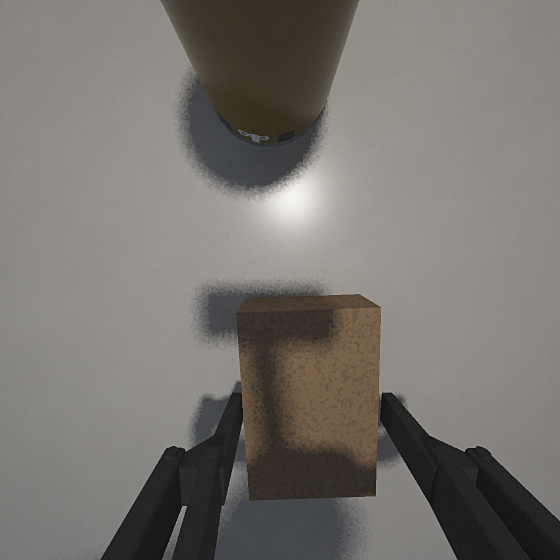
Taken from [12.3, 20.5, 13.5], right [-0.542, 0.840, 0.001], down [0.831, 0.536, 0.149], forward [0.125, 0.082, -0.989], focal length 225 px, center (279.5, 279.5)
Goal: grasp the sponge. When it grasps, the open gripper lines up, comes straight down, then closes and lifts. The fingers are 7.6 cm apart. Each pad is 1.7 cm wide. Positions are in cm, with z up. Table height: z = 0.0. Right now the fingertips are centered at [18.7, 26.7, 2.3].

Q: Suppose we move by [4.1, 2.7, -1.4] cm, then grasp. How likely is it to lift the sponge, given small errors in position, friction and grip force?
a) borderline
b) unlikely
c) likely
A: c

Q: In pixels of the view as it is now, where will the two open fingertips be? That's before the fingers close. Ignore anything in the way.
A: [248, 459] and [366, 459]

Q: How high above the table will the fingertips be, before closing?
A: 0.9 cm

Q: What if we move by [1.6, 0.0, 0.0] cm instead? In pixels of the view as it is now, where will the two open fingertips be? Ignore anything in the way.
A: [228, 427] and [364, 427]
